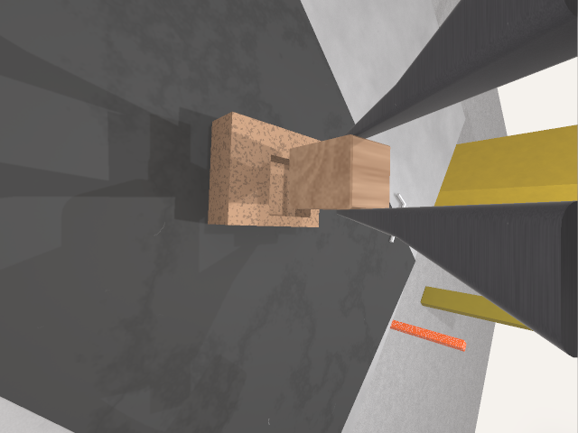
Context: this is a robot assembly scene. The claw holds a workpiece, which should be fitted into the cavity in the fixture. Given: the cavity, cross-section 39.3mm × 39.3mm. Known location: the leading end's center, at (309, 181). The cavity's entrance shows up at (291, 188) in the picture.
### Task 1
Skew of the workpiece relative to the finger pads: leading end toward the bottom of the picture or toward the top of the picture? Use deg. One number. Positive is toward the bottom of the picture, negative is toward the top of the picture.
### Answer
-1
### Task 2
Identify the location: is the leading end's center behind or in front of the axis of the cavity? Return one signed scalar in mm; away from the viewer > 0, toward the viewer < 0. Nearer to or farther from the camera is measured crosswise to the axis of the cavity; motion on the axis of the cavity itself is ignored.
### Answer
-5.8
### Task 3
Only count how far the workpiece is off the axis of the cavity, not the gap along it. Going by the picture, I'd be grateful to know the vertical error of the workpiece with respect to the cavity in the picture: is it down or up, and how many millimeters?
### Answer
Up, 3.3 mm
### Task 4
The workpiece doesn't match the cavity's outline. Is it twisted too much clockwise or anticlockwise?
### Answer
anticlockwise
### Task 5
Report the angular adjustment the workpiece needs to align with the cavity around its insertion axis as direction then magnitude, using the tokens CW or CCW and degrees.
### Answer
CW 3
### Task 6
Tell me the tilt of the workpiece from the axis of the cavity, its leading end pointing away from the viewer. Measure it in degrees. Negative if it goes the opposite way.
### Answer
+2
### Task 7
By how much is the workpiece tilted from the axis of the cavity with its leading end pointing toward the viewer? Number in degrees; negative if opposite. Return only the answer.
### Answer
-2
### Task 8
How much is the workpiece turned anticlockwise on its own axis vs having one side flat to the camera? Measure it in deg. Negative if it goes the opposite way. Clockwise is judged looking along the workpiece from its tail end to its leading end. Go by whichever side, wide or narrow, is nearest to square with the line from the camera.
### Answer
-8
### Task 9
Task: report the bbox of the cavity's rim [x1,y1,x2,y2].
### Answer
[268, 154, 312, 217]
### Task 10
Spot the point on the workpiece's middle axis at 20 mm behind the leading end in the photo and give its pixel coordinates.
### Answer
(334, 178)
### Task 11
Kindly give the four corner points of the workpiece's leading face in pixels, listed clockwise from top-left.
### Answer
(289, 150), (327, 157), (326, 208), (289, 207)
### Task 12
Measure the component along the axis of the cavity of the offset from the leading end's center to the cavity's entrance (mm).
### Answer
22.3
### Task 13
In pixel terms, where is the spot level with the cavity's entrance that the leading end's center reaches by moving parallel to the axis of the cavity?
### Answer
(285, 184)
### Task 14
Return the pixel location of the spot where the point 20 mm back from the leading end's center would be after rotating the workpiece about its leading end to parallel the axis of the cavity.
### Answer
(335, 178)
